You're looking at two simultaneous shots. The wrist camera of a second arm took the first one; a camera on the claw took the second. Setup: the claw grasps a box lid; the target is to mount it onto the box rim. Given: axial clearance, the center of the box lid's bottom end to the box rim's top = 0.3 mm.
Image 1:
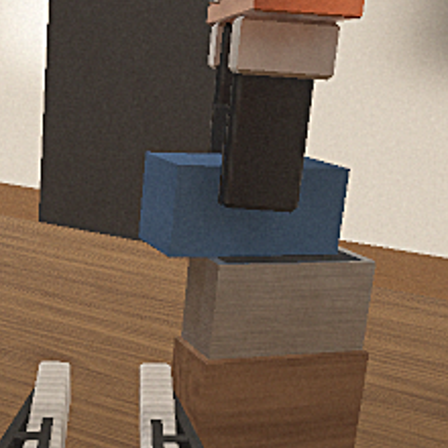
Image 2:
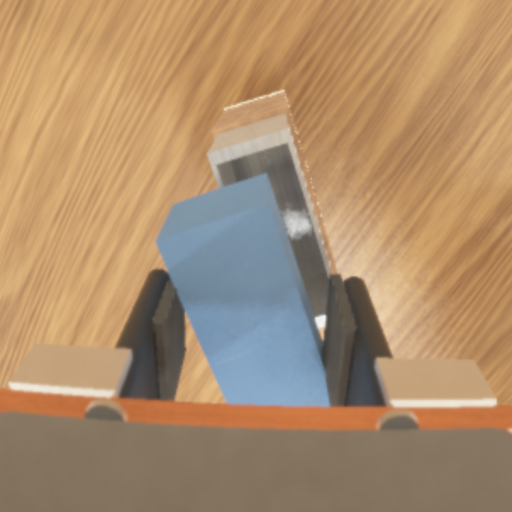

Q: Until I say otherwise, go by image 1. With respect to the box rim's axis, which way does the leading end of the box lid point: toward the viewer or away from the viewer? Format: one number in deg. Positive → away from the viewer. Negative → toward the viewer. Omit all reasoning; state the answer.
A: 0.7

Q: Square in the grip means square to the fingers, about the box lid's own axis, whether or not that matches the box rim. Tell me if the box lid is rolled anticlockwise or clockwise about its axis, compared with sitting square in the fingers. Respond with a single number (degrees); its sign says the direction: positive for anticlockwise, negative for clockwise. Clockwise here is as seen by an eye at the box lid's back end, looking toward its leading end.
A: 20.7

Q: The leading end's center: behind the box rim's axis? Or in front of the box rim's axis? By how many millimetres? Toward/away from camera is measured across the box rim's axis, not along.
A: Behind, 2.5 mm
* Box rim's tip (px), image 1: (282, 254)
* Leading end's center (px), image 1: (237, 246)
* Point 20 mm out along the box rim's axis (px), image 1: (292, 179)
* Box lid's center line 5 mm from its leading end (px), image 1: (239, 228)
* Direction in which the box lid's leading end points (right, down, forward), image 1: [-0.08, 0.96, 0.28]
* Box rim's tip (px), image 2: (280, 241)
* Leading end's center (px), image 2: (257, 289)
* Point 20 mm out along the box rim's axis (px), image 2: (282, 279)
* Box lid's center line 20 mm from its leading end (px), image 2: (256, 333)
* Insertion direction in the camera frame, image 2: [-0.04, -0.43, 0.90]
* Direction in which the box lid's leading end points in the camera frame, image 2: [-0.06, -0.42, 0.90]
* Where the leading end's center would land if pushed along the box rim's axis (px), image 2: (257, 288)
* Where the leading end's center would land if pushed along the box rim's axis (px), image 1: (237, 247)
